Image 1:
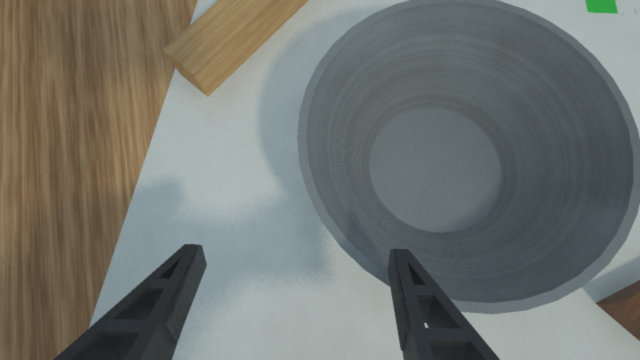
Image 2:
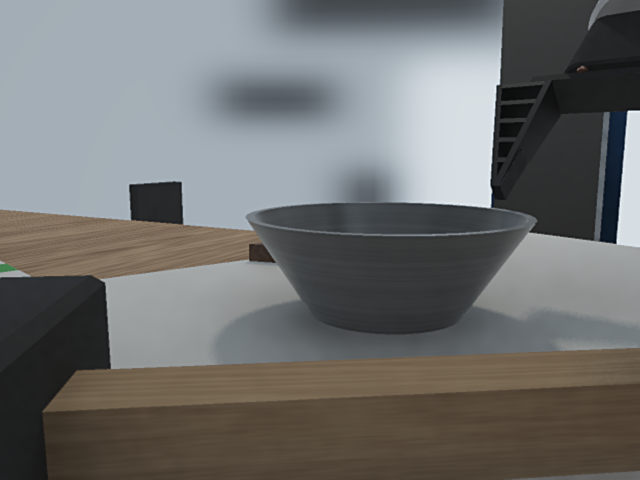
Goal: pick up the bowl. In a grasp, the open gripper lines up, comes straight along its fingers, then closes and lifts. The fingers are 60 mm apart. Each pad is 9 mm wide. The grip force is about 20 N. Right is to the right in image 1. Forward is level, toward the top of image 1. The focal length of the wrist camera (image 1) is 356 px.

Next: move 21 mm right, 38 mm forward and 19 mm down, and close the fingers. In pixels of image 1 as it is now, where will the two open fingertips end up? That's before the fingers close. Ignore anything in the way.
(279, 162) and (427, 165)

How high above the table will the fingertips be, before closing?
36 mm

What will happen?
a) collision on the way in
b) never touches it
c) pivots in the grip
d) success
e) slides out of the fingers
c
